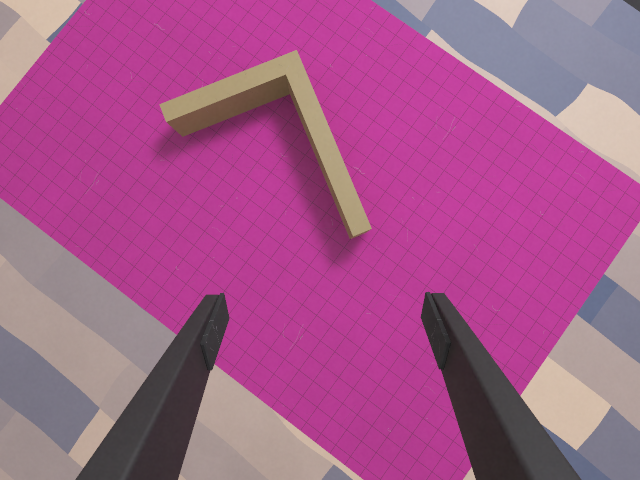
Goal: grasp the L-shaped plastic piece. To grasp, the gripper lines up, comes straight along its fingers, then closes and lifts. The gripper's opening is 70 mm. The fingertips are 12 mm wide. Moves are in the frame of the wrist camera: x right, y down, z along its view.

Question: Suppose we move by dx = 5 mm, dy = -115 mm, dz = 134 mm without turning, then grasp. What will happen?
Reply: It's held firmly, and lifts cleanly.
